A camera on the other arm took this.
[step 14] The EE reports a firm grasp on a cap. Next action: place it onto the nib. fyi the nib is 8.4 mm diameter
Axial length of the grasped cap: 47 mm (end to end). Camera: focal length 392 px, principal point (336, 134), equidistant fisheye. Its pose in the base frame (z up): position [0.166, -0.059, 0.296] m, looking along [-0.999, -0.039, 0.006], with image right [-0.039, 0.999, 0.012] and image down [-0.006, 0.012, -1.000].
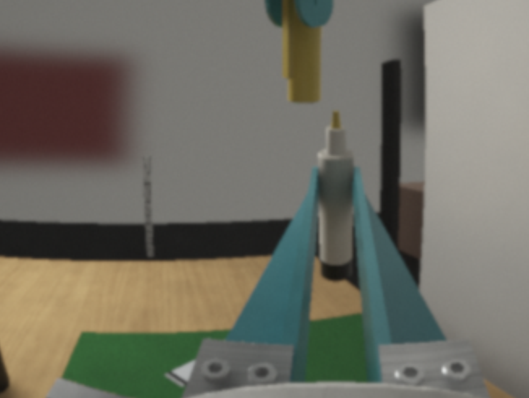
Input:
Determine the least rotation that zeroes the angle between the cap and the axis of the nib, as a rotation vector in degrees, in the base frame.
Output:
[1, -1, 0]
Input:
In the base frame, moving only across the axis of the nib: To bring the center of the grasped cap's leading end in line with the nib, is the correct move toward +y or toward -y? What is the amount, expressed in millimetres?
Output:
12.6 mm +y
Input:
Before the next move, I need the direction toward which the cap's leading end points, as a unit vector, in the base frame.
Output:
[-0.31, -0.02, -0.95]
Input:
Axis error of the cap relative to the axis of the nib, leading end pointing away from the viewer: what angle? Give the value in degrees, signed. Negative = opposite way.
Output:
1
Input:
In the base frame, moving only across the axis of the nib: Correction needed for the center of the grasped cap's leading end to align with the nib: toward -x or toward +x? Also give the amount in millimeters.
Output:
Unclear from this view: probably between 7.0 mm -x and 6.0 mm +x. I'd look again from closer, or from another side.
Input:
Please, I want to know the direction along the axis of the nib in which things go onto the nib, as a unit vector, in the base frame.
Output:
[-0.29, 0.00, -0.96]
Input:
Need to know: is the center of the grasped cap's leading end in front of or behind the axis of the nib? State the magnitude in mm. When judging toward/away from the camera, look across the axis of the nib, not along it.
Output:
Unclear from this view: somewhere between 3.0 mm in front and 8.0 mm behind. A closer look or another angle would help.
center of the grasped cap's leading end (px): (304, 99)
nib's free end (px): (336, 110)
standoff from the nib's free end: 3.8 mm
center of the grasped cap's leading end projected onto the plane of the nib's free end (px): (304, 109)
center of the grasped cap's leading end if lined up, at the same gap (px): (336, 101)
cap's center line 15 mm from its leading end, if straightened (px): (303, 62)
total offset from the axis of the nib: 12.9 mm
